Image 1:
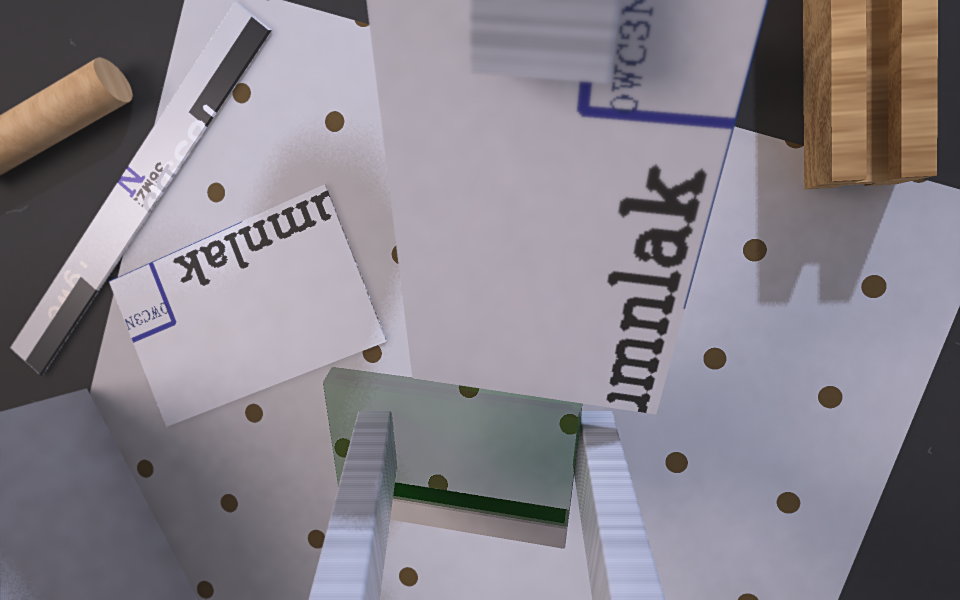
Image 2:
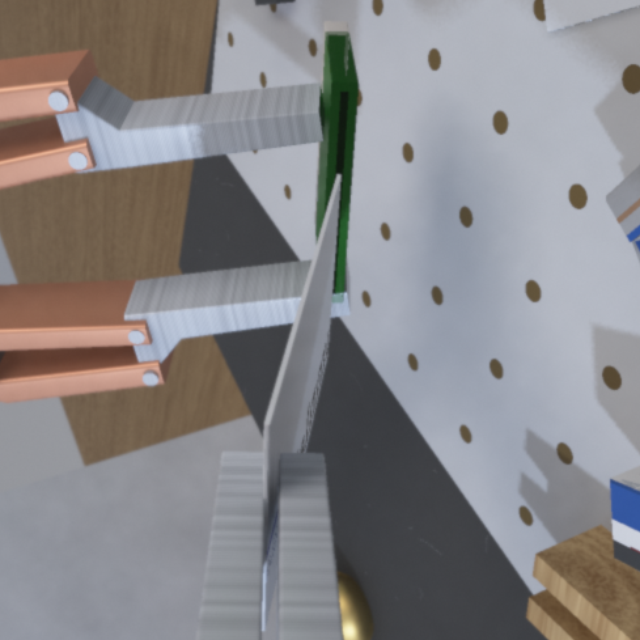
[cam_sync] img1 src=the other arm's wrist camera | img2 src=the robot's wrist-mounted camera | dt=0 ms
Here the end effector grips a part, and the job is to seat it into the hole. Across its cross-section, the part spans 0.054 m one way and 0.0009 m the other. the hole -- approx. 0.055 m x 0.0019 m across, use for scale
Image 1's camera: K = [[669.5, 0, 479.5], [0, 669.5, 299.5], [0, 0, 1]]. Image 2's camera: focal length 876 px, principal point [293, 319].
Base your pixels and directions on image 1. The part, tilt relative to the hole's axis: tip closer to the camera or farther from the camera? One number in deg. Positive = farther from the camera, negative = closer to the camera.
10

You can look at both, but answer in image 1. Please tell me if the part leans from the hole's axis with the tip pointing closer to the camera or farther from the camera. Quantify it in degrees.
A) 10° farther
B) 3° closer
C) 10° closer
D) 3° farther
A

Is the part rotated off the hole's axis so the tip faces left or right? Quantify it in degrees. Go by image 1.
1° right

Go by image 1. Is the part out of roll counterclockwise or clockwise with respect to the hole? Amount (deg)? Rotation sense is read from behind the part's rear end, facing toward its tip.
0°

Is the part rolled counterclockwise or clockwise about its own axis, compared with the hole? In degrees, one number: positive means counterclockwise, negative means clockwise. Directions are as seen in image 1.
0

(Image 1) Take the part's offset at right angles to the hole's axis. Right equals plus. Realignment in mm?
-18.0 mm

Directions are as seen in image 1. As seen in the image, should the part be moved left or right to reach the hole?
Left

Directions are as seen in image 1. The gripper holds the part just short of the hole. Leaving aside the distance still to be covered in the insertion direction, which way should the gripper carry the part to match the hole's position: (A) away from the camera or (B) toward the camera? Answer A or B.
A

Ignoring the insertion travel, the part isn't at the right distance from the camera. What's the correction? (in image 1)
Move it farther from the camera.
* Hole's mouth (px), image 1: [450, 391]
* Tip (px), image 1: [531, 394]
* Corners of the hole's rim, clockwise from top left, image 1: [339, 373], [570, 404], [569, 410], [336, 378]
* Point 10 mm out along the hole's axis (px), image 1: [450, 356]
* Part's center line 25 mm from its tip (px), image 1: [536, 313]
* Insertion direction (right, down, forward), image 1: [-0.01, 0.84, 0.54]
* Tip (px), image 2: [332, 271]
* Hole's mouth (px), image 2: [337, 201]
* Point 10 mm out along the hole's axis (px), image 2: [339, 222]
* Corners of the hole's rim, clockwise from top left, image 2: [340, 93], [348, 93], [335, 294], [328, 294]
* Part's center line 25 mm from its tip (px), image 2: [317, 330]
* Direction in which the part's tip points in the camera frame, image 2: [0.17, -0.58, 0.80]
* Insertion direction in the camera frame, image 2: [-0.01, -0.58, 0.81]
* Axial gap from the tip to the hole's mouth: 2.5 mm
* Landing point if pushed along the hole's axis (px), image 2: [331, 265]
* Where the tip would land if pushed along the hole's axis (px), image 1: [530, 403]
